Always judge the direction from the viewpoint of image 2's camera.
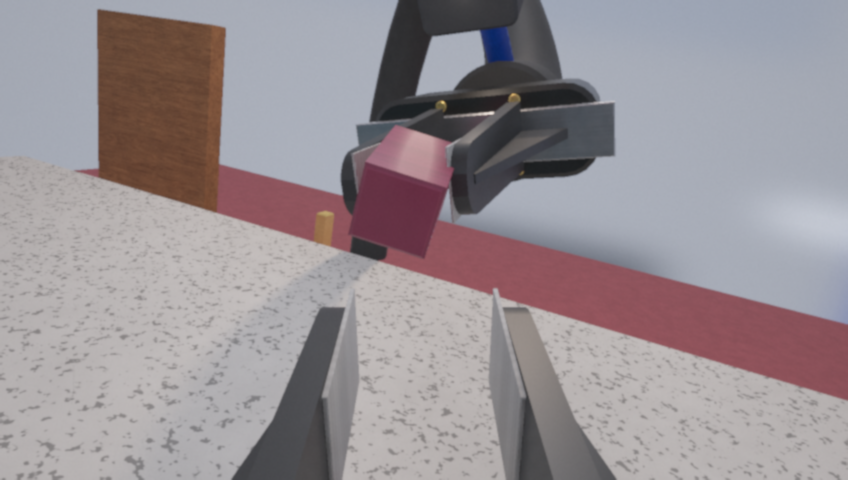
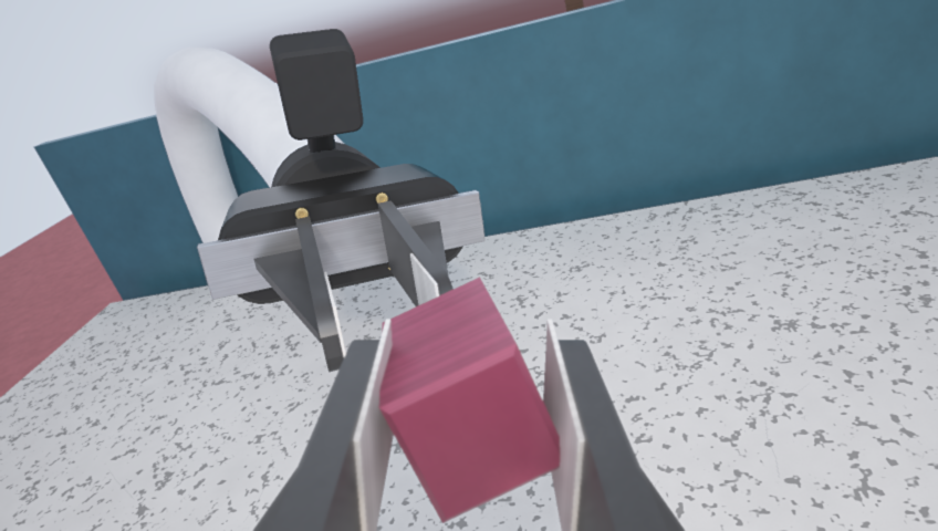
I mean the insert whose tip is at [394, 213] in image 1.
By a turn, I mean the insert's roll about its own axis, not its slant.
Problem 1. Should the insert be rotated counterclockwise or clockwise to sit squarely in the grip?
Clockwise

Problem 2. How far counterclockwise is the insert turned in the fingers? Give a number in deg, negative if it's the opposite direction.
24
